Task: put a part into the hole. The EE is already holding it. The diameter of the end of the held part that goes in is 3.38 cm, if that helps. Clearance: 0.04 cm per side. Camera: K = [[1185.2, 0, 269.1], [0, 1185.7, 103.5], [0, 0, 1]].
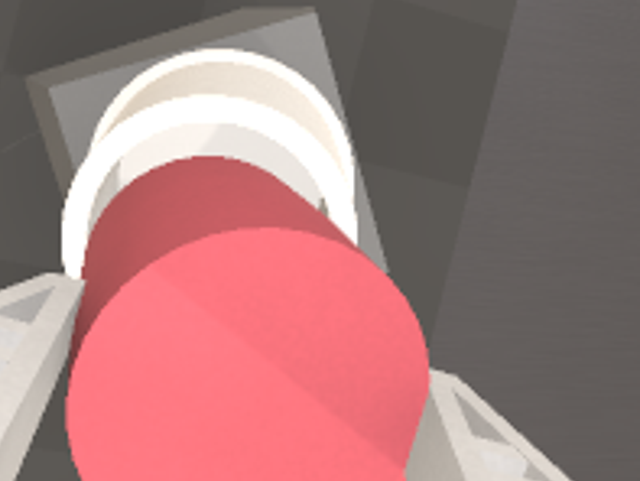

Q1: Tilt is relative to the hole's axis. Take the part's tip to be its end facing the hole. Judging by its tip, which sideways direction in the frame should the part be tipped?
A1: Right

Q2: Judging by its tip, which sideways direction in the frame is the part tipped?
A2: Left

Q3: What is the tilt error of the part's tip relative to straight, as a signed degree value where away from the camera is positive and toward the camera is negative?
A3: -2°

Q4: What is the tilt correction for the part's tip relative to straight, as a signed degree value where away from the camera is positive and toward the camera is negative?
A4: +2°

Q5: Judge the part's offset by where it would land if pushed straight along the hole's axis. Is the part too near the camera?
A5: Yes
